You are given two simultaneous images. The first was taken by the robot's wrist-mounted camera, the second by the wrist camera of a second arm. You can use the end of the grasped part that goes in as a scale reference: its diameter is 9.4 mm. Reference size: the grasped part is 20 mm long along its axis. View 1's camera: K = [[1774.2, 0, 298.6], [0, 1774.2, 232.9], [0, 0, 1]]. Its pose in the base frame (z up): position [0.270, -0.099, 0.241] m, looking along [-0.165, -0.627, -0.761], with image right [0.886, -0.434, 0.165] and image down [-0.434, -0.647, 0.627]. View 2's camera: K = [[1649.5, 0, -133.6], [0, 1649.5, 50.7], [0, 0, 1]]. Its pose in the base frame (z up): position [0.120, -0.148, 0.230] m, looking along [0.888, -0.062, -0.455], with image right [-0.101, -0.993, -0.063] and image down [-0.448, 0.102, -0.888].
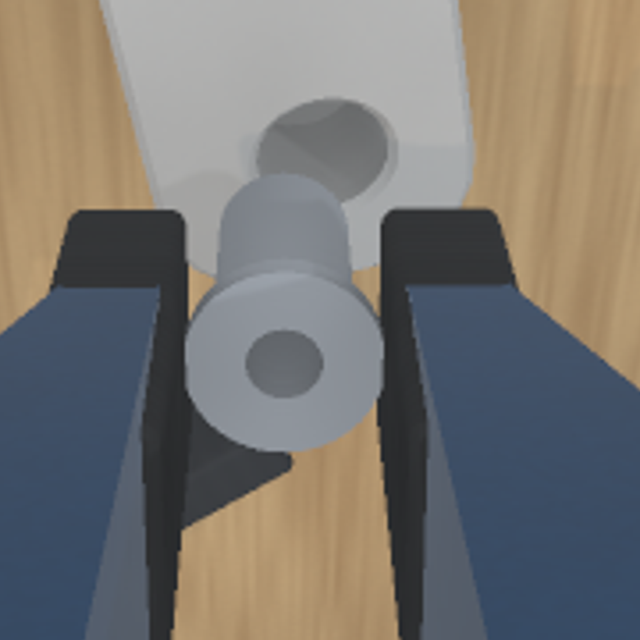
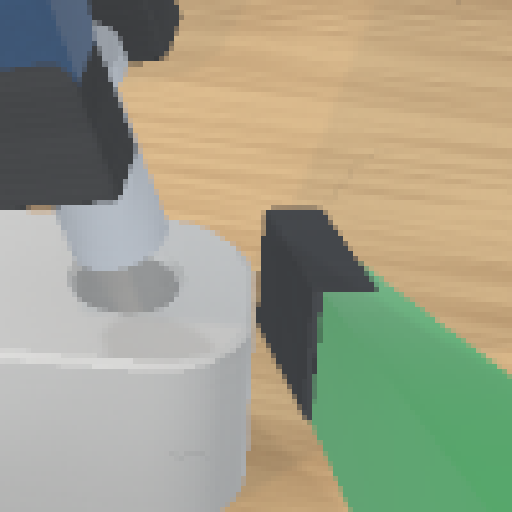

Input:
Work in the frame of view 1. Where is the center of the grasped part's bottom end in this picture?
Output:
[283, 233]

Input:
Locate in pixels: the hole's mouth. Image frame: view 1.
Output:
[324, 161]

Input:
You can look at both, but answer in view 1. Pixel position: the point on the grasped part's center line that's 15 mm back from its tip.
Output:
[284, 325]

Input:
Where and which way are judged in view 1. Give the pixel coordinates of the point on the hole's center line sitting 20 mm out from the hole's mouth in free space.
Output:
[376, 336]

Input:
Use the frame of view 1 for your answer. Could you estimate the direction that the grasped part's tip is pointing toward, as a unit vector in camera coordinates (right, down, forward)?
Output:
[-0.01, -0.40, 0.92]

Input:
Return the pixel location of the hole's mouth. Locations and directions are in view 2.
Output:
[125, 278]

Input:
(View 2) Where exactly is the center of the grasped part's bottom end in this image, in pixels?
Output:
[119, 237]

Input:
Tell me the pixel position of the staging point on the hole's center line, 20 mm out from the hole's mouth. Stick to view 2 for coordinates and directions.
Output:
[127, 101]

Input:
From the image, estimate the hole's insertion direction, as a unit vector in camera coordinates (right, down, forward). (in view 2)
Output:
[0.06, 0.89, 0.46]

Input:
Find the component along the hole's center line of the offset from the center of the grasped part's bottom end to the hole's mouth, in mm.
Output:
7.7 mm

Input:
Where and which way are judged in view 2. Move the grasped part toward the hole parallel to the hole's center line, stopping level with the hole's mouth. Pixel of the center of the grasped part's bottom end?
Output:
[118, 304]

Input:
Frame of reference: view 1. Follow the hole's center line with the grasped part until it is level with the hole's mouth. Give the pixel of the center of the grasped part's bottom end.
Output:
[267, 169]

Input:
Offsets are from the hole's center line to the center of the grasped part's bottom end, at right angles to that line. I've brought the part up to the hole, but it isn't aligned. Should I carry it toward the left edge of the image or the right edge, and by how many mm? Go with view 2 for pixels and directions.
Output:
The right edge, 0.6 mm

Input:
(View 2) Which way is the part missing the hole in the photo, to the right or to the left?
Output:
It's missing it to the left.

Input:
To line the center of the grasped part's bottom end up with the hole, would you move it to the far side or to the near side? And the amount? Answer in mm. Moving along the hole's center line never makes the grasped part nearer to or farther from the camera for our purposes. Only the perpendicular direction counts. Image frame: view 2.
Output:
Far side, 4.3 mm

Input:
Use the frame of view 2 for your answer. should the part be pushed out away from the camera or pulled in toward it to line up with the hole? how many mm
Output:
pushed out away from the camera, 4.3 mm

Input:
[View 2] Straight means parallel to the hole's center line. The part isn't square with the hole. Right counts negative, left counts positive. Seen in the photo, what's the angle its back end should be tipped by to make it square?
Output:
-17.3°

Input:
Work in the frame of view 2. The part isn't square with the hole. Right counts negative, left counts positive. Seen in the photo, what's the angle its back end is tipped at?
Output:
17.3°
